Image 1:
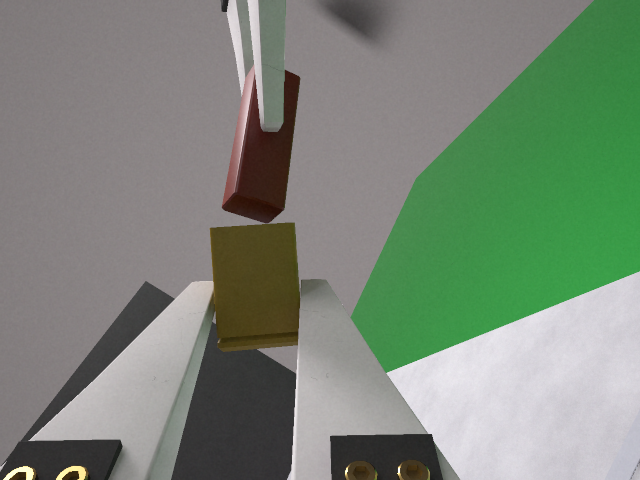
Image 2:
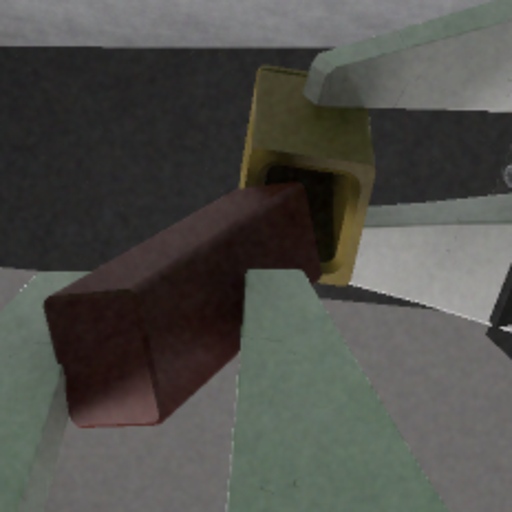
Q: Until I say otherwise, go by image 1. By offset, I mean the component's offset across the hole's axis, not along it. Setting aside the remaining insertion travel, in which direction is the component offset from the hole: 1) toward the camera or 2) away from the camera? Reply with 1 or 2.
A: 2
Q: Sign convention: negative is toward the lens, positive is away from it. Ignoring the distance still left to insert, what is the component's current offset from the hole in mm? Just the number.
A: 3.6
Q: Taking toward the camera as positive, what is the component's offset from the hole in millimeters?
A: -3.6 mm
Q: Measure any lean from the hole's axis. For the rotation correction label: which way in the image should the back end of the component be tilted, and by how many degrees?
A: Left, 11°
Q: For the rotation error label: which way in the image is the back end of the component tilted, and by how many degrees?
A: Right, 11°
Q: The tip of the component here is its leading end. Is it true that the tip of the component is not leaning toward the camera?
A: No
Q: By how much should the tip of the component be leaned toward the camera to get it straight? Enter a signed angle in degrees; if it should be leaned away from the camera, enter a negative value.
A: -23°
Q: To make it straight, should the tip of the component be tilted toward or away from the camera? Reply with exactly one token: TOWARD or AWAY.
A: AWAY
